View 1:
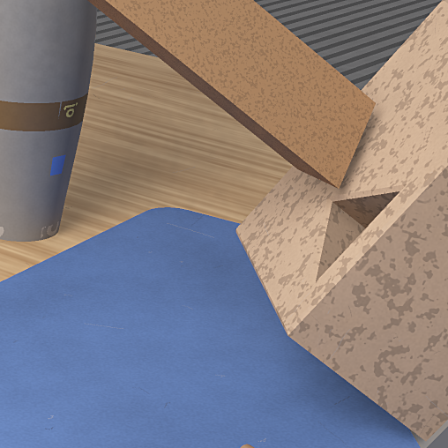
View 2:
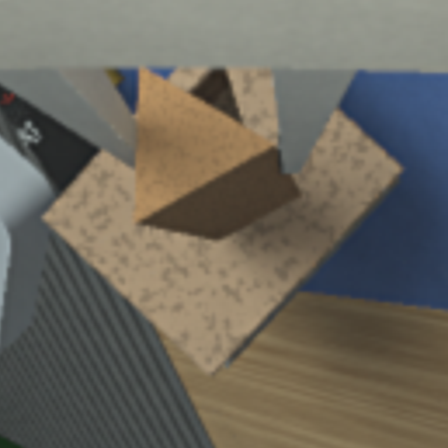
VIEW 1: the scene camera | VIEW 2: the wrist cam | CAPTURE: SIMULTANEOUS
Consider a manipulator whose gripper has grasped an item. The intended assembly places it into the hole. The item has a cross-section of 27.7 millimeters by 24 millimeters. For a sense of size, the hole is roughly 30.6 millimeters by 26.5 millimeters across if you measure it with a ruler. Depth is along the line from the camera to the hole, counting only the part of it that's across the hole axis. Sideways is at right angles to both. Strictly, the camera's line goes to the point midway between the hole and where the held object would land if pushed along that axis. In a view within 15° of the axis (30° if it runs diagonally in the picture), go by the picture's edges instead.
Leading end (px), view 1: [336, 153]
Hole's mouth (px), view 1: [346, 223]
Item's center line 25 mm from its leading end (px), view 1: [265, 95]
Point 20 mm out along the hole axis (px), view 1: [286, 174]
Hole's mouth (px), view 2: [209, 115]
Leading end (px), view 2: [247, 194]
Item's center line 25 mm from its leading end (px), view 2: [238, 187]
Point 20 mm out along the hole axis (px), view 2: [201, 105]
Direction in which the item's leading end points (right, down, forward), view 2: [0.07, -0.01, 1.00]
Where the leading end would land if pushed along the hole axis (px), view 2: [248, 195]
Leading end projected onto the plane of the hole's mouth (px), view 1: [348, 163]

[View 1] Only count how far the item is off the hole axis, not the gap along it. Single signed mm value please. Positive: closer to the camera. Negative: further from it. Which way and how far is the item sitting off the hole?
-23.4

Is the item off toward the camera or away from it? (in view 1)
away

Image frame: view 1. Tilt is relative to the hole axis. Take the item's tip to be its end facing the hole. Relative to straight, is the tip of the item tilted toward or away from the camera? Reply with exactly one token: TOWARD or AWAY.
AWAY

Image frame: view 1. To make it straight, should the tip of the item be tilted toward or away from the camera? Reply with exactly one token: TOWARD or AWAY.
TOWARD

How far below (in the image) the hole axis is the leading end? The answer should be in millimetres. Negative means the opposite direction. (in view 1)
-11.8

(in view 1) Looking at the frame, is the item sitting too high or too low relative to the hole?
Too high

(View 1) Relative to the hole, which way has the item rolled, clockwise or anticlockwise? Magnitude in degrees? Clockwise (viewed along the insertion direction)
42 degrees anticlockwise

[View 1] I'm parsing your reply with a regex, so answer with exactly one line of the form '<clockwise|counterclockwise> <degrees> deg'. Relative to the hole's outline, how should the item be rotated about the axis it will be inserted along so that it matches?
clockwise 42 deg

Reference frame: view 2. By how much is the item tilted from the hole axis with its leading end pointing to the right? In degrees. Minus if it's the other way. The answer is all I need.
1

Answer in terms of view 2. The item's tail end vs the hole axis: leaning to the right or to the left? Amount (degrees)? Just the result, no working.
1 degree left
